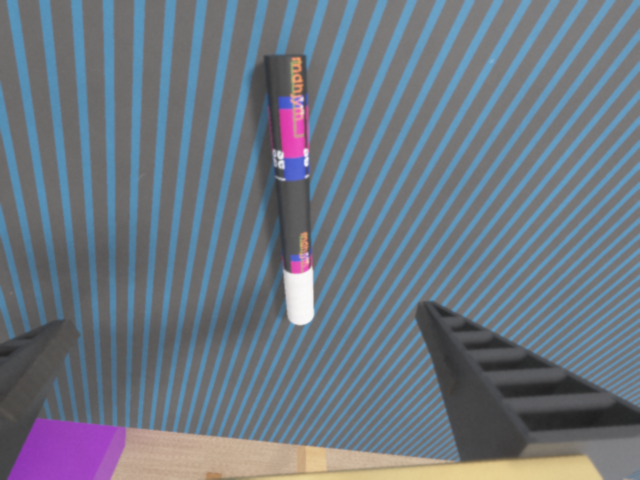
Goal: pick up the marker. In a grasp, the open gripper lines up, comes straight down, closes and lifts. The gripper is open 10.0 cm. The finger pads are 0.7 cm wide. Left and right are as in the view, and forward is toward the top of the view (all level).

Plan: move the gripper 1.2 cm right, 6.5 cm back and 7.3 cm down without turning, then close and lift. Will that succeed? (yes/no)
yes

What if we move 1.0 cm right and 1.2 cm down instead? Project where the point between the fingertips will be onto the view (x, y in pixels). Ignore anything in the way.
(284, 287)

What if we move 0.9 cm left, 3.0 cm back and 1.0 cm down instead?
(240, 352)

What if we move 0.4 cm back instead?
(251, 327)

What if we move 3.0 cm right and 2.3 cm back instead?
(346, 360)
